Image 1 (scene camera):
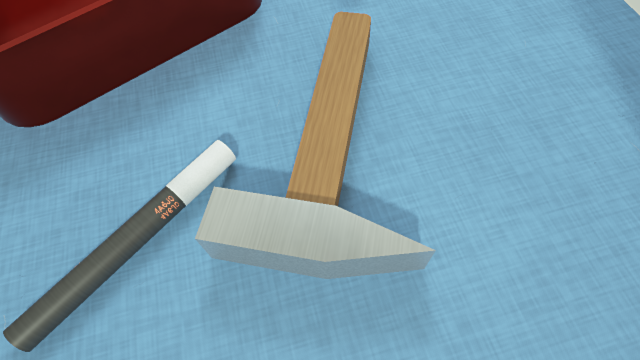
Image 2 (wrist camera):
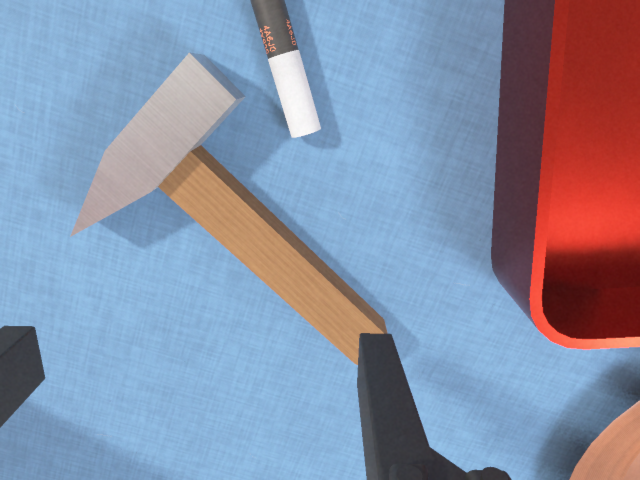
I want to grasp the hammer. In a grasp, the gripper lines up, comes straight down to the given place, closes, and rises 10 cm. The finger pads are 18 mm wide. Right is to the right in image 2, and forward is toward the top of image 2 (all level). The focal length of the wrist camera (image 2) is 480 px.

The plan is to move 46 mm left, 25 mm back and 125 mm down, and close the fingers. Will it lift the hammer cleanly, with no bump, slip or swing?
No.

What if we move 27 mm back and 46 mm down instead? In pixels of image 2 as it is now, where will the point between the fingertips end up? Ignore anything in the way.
(233, 351)

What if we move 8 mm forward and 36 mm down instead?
(221, 281)

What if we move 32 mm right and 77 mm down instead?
(314, 259)

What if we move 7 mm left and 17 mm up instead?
(155, 394)
